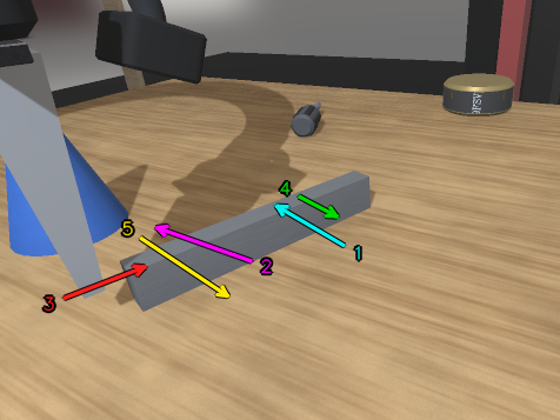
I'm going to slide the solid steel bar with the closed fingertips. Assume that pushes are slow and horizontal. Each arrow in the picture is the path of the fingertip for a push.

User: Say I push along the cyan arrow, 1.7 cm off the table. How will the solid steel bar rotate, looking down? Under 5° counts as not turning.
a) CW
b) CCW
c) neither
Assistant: b

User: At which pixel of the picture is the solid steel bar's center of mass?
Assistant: (265, 229)
